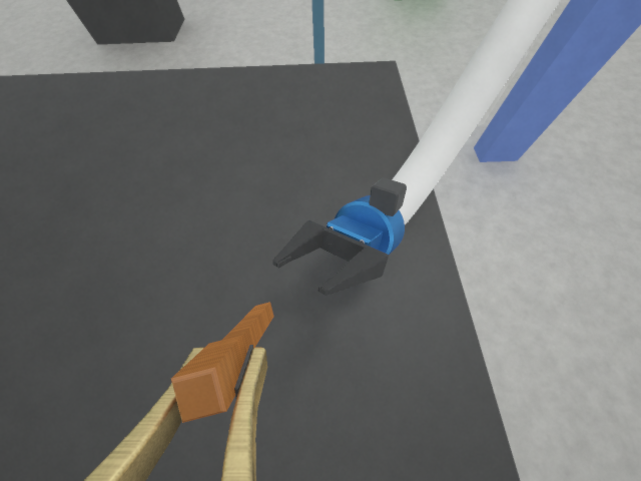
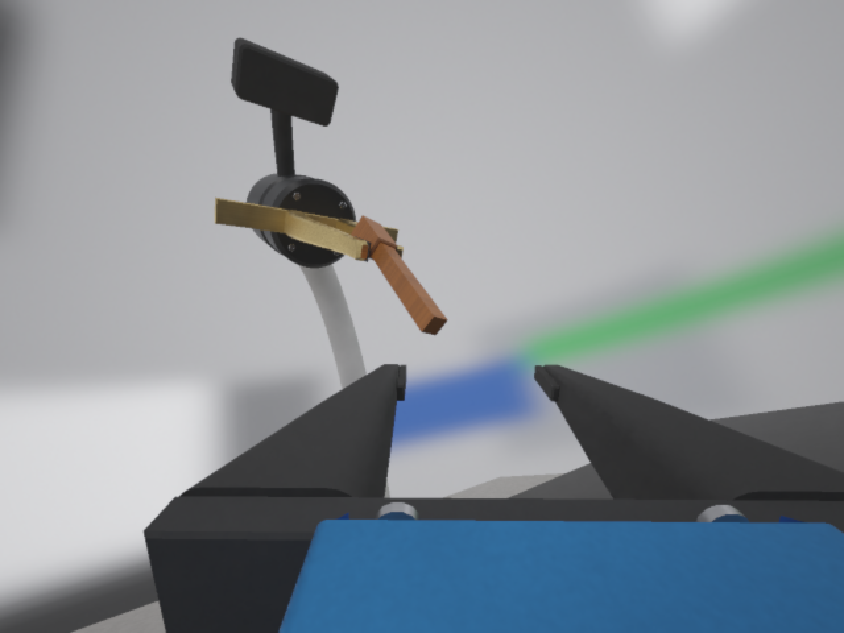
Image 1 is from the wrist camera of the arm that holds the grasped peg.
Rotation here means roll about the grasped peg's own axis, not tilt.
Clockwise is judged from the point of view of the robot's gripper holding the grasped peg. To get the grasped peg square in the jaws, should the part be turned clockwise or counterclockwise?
clockwise

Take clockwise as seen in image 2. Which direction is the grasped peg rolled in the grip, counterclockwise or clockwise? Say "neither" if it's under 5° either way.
clockwise

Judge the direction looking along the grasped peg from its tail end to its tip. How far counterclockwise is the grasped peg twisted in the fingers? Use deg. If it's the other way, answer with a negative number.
14
